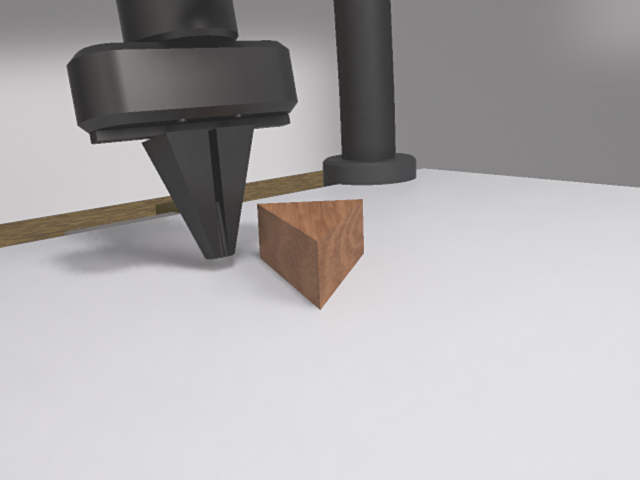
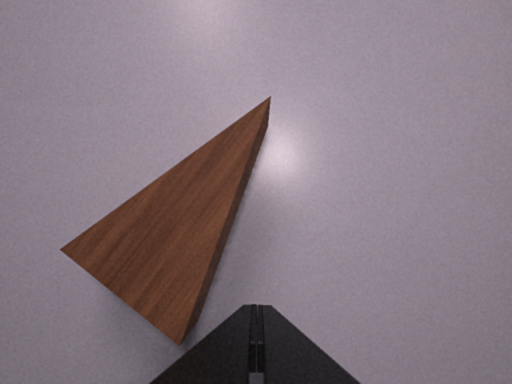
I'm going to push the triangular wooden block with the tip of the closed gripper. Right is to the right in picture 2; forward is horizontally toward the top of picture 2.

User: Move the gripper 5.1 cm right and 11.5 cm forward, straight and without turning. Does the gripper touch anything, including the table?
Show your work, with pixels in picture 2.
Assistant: Path of the gripper's tip: (257, 315) to (349, 91)
Height above the table: 0.7 cm to 0.7 cm
Nothing is in the way.
Answer: No
